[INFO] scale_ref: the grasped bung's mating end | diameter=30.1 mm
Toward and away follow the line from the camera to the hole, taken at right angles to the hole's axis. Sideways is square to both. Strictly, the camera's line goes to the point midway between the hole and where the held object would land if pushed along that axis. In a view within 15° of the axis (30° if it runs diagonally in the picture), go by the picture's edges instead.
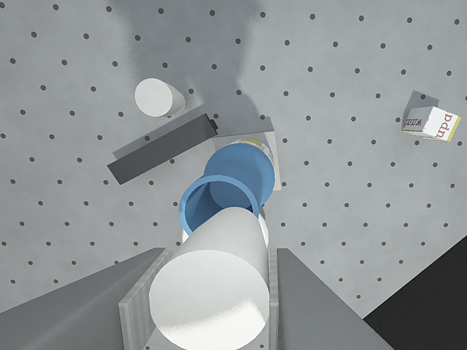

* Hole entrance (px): (219, 213)
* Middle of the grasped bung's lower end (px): (235, 231)
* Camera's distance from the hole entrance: 11.2 cm
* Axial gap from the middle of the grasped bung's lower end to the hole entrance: 3.7 mm
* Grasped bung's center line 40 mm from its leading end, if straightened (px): (213, 296)
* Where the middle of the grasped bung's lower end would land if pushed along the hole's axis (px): (236, 227)
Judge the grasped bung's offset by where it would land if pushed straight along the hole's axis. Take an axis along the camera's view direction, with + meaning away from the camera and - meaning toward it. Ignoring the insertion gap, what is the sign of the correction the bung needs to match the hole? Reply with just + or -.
-
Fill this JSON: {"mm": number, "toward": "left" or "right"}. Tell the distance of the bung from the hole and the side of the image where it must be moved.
{"mm": 9.9, "toward": "left"}
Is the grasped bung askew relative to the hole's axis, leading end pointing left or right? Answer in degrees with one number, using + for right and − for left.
0.0
